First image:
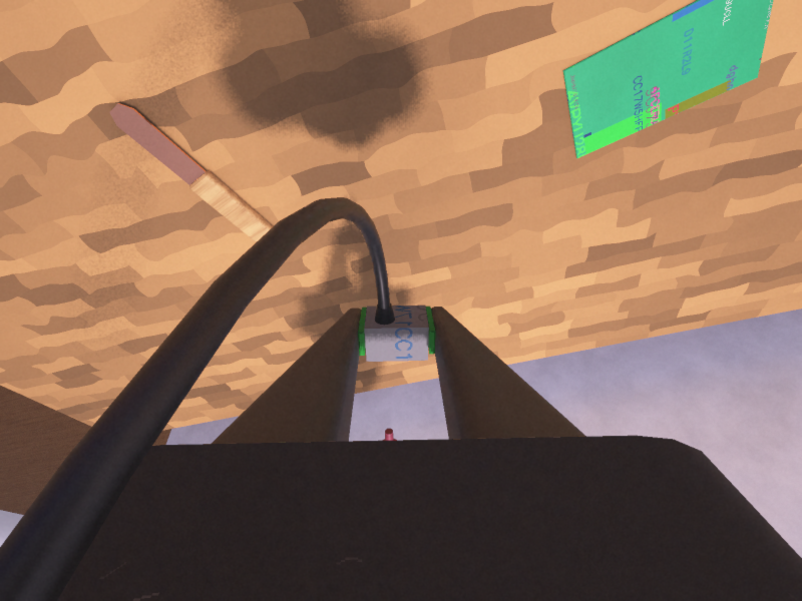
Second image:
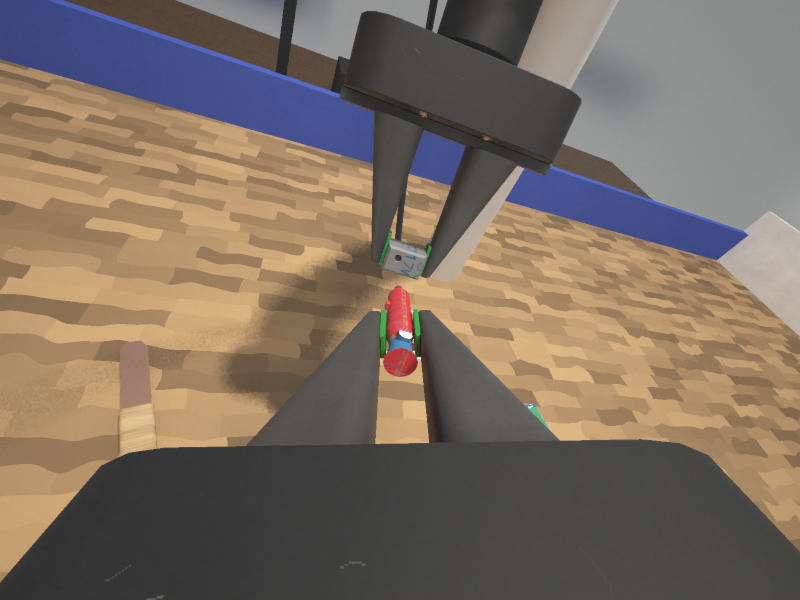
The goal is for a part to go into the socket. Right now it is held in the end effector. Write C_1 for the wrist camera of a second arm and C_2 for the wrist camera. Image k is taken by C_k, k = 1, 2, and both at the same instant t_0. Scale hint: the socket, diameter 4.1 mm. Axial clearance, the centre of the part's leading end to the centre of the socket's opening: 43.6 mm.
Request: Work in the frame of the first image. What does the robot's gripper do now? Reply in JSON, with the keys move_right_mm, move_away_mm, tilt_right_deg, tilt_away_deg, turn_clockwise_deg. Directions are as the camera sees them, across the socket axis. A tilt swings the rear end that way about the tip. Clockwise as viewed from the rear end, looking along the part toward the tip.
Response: {"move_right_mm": 0.0, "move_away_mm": 0.0, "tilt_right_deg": 0, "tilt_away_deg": 0, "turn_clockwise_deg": 0}
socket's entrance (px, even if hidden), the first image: x=386, y=353
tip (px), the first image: x=388, y=431
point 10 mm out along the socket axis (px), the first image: x=386, y=373
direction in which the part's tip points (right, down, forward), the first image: [-0.02, -0.87, -0.49]
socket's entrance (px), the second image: x=398, y=258
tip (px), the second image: x=398, y=288
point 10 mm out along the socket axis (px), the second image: x=398, y=264
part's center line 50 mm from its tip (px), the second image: x=400, y=346
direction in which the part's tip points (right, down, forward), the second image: [0.00, -0.43, 0.90]
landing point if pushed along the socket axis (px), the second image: x=398, y=258
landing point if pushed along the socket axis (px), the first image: x=386, y=353
